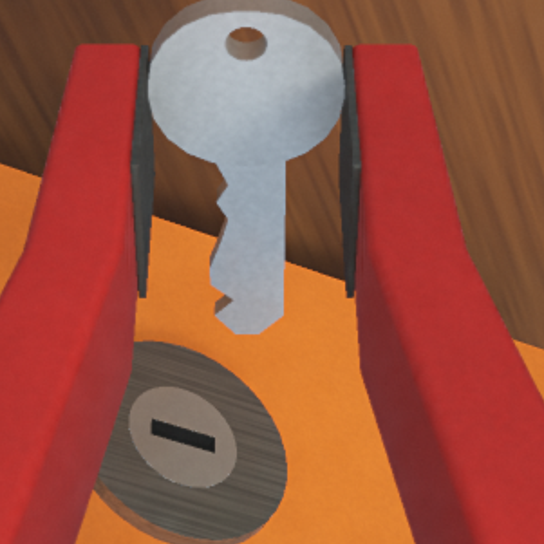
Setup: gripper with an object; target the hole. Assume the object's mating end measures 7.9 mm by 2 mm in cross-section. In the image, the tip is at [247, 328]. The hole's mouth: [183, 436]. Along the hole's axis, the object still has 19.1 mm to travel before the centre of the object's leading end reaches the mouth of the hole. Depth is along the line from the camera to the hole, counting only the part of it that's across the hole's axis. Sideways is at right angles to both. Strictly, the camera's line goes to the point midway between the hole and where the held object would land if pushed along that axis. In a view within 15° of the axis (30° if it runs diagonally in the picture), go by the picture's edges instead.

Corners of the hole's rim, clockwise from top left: [151, 418], [215, 437], [215, 453], [150, 434]
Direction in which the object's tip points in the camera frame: [0.00, 0.78, 0.62]
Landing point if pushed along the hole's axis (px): [173, 428]
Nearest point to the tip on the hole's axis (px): [258, 336]
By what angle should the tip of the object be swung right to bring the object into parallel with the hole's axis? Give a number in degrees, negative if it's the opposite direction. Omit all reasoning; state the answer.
-24
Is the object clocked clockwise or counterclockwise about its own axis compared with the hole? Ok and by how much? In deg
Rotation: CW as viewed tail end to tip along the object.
Clockwise, 2°
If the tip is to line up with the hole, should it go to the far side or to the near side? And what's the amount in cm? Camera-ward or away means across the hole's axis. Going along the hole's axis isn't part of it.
0.0 cm
